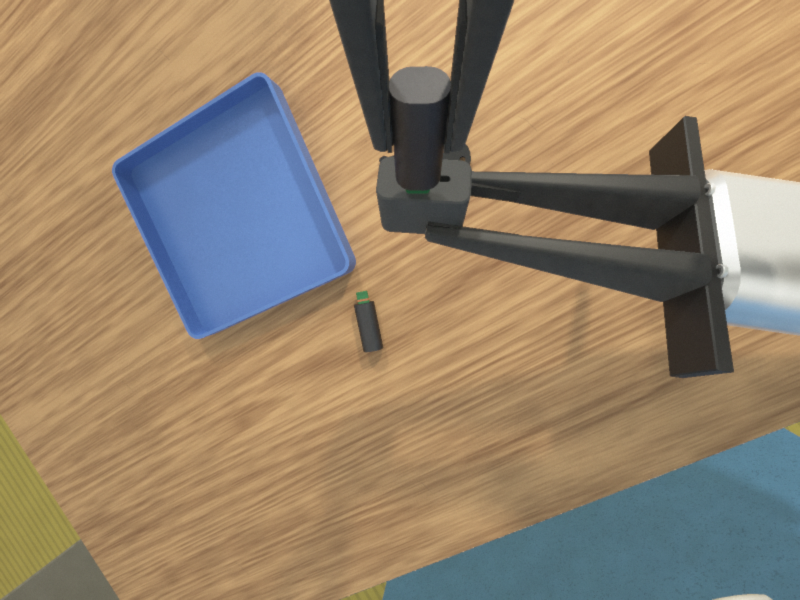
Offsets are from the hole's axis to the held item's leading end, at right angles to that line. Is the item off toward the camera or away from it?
toward
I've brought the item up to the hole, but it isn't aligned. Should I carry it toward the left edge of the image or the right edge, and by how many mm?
The right edge, 7 mm
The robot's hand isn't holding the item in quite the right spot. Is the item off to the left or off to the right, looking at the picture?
It's off to the left.
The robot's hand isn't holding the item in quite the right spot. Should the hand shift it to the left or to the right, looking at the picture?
It should shift it to the right.
